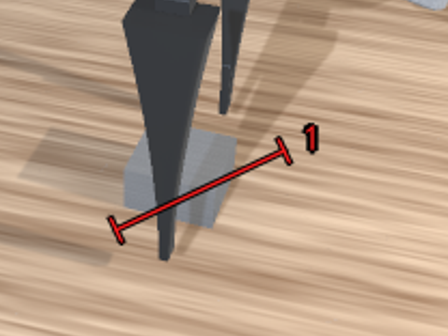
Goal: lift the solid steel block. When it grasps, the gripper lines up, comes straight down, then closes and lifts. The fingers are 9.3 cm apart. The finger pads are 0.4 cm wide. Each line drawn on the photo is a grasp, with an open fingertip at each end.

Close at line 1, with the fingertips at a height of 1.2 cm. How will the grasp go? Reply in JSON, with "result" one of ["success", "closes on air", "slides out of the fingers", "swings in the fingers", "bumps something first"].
{"result": "slides out of the fingers"}
